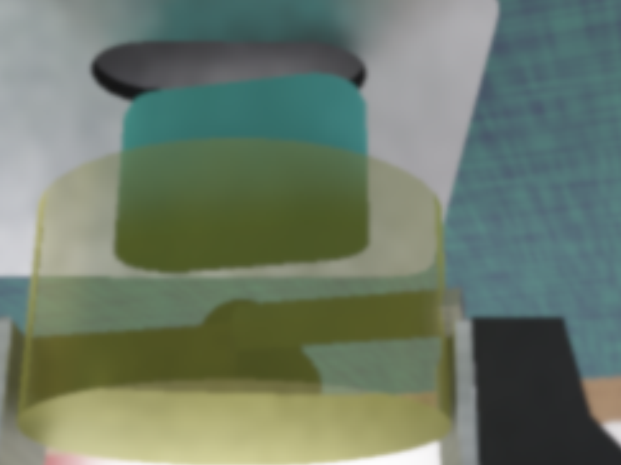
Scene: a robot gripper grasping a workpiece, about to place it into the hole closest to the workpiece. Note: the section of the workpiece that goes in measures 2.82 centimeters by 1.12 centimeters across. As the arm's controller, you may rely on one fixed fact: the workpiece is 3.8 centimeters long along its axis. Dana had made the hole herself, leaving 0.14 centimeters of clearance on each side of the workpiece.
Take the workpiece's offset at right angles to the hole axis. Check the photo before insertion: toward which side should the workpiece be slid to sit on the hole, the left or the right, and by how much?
The left, 1.8 mm
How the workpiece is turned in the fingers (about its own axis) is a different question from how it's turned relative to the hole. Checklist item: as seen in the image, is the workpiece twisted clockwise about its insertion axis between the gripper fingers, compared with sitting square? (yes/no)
No
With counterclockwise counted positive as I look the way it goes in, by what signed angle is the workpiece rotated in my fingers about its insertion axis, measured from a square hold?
13°
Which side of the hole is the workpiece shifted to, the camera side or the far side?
The far side, 1.9 mm.
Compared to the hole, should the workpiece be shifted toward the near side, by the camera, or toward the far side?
Toward the near side, 1.9 mm.
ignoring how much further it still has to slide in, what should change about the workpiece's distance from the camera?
make it closer
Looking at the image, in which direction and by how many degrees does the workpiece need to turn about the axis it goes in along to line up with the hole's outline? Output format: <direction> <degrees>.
clockwise 13
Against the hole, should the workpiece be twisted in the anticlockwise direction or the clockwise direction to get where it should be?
clockwise
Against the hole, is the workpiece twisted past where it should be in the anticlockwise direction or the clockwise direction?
anticlockwise
